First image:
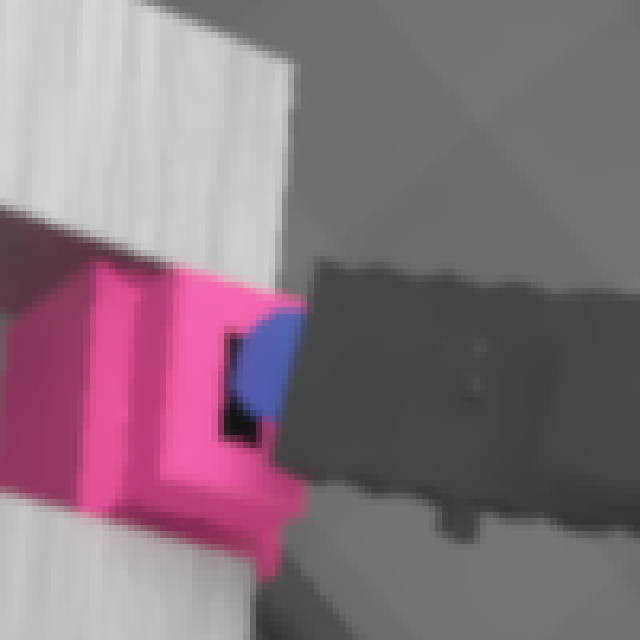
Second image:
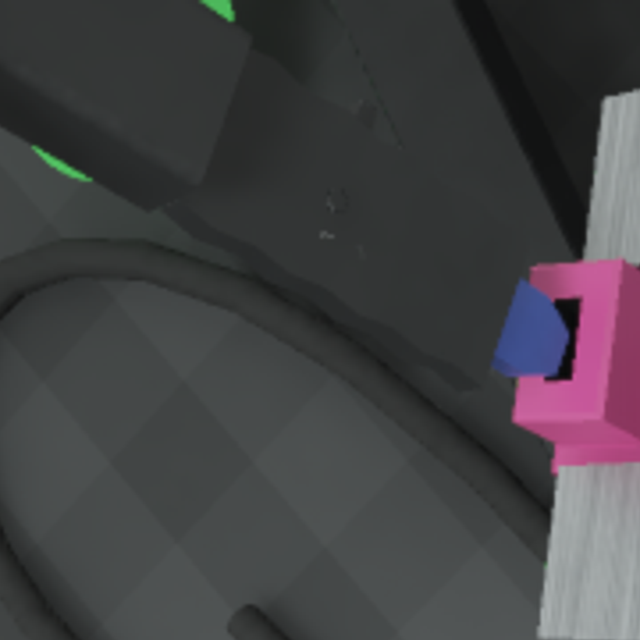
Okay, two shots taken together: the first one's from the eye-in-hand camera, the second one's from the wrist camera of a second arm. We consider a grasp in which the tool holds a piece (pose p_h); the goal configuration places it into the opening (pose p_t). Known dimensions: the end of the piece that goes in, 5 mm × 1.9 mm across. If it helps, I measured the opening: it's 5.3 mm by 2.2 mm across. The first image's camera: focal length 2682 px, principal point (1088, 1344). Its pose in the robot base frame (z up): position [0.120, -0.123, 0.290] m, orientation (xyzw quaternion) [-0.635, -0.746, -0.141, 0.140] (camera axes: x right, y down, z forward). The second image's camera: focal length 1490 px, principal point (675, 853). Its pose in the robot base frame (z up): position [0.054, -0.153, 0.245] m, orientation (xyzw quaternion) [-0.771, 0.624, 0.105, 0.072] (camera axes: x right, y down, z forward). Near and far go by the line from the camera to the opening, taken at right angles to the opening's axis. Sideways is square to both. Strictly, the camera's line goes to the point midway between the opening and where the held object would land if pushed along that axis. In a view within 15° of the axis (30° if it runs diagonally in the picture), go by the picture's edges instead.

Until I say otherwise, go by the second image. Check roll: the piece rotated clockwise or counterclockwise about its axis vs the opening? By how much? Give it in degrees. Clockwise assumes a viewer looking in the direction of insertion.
Clockwise, 5 deg
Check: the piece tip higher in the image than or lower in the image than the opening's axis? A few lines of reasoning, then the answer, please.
Tip at (557, 355), opening at (563, 339)
Gap along the axis ≈ 0.5 mm
Pushed straight in, it lands at (562, 358)
Its miss has a component of 16.6 px toward the bottom of the picture
Scale that way ≈ 16.37 px/mm
Offset = 16.6 / 16.37 = 1.0 mm
=> Lower
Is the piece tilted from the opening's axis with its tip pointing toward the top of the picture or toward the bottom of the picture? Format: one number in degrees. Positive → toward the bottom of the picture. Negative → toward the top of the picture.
2
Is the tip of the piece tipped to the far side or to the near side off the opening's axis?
Near side
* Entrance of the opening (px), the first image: (243, 390)
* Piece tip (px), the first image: (246, 361)
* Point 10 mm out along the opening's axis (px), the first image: (325, 343)
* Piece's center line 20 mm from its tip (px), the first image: (545, 407)
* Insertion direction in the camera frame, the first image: [-0.62, -0.07, 0.79]
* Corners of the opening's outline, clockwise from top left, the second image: (554, 298), (582, 296), (572, 380), (544, 381)
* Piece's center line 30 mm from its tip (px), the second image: (96, 62)
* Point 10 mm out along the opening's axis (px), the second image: (465, 281)
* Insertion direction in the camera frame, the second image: [0.49, 0.04, 0.87]
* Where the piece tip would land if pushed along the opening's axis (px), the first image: (242, 364)
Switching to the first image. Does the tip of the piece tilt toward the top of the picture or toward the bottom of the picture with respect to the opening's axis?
Up
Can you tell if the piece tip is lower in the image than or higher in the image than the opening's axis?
Higher
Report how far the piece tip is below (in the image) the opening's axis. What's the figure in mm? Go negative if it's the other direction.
-1.0
